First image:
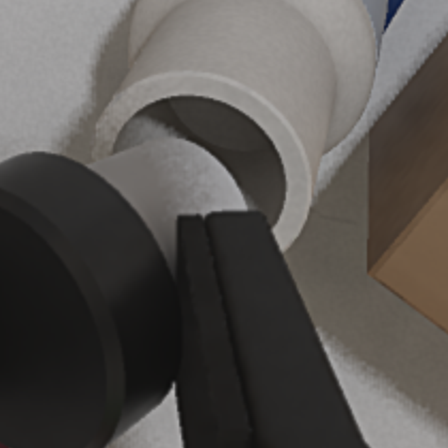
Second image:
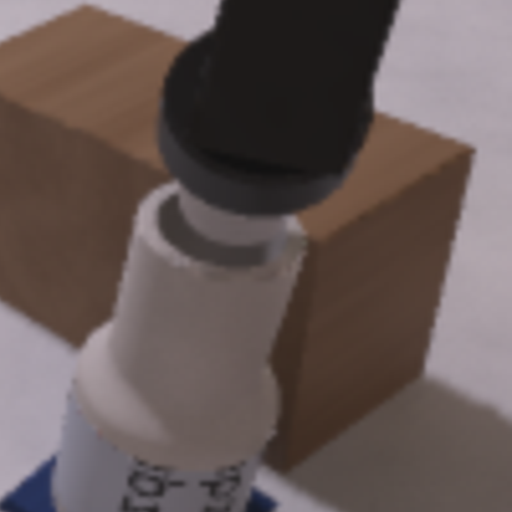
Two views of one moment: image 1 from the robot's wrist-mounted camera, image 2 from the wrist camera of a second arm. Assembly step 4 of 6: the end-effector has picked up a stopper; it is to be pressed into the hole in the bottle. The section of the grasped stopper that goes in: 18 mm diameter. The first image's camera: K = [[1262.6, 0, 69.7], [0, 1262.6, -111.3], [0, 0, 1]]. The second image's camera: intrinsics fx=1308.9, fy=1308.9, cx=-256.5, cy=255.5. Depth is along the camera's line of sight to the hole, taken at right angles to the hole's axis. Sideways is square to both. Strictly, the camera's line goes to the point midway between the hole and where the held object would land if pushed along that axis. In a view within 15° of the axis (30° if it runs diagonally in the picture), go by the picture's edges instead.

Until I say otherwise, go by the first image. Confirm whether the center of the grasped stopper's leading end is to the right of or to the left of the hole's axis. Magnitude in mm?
Right, 0.3 mm

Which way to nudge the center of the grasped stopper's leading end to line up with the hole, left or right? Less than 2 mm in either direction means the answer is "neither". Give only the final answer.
neither

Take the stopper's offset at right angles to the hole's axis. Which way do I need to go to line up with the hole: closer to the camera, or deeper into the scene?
Closer to the camera.

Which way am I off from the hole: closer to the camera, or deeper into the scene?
Deeper into the scene.

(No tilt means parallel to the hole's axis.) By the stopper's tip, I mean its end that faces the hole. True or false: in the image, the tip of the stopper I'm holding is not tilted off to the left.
True

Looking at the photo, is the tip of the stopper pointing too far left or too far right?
It's pointing too far right.
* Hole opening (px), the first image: [196, 177]
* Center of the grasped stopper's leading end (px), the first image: [185, 212]
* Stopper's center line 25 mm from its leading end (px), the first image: [12, 322]
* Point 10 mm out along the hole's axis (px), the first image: [176, 226]
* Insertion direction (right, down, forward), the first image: [0.29, -0.26, 0.92]
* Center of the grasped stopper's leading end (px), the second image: [236, 196]
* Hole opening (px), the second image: [221, 226]
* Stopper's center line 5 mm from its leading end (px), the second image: [241, 179]
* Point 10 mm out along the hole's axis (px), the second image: [236, 171]
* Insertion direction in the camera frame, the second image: [0.02, 0.76, 0.65]
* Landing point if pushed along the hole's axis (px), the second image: [227, 227]
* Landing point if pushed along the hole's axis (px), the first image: [196, 185]
